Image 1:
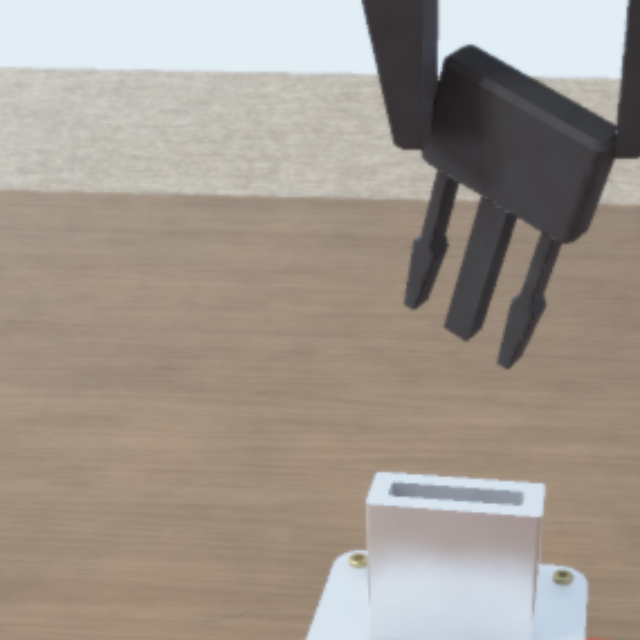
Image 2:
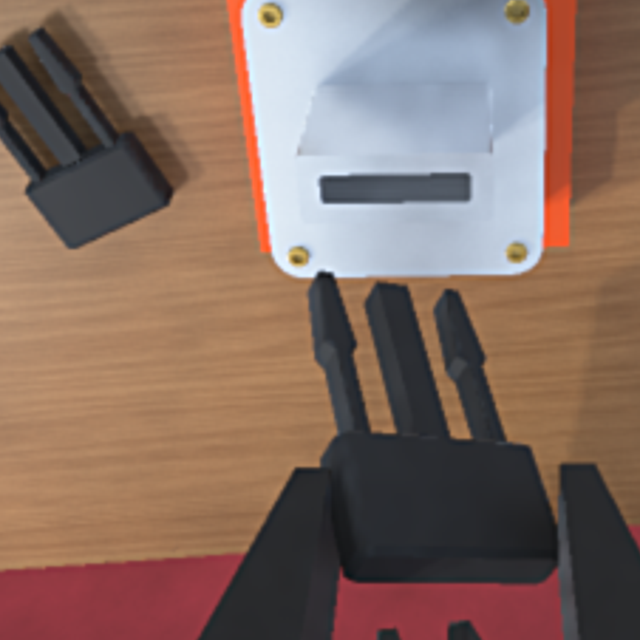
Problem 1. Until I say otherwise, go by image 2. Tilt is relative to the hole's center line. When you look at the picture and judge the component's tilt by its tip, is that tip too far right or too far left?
The tip is too far left.
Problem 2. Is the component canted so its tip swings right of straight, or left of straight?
Left
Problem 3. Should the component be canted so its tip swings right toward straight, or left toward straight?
Right
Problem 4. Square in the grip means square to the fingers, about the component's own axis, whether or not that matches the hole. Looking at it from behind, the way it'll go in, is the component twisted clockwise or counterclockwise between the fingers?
clockwise
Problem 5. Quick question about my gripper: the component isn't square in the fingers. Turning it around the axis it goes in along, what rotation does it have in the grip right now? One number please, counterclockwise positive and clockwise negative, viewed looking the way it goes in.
-27°
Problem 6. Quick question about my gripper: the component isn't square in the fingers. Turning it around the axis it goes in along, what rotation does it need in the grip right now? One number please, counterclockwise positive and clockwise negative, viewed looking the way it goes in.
27°
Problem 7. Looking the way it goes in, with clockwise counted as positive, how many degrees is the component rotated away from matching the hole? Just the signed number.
+25
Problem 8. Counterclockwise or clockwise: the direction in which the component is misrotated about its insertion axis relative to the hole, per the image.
clockwise
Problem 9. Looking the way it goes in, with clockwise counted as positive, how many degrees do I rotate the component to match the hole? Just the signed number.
-25
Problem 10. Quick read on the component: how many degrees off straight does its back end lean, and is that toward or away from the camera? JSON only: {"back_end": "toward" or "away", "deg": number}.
{"back_end": "away", "deg": 15}
